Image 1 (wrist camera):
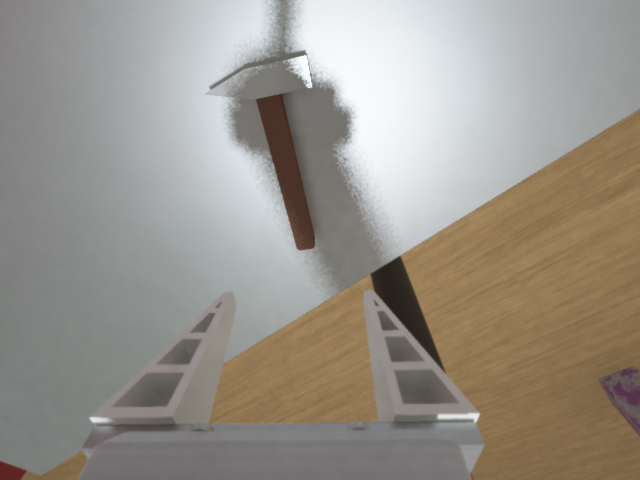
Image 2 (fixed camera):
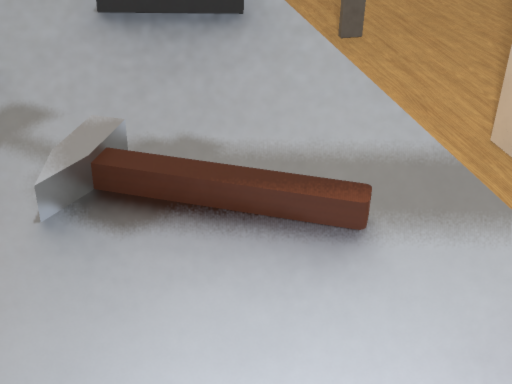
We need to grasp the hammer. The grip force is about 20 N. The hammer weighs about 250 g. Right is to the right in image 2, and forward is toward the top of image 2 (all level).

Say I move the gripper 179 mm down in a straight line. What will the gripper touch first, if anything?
The hammer
